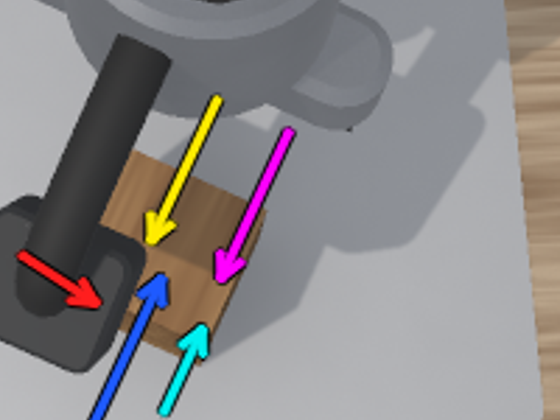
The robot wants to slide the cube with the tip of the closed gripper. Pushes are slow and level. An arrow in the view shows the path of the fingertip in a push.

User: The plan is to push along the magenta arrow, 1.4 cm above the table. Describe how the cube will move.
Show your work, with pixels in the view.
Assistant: The push goes from (288, 131) to (221, 278).
In the view, it goes mostly down.
The center of mass is at (166, 260). Projected to the push's height, it's at (165, 265).
The push's line passes right of the center of mass.
Pushing down, right of the center of mass, turns it clockwise.
Answer: It slides, and turns clockwise by about 25° (seen from above).
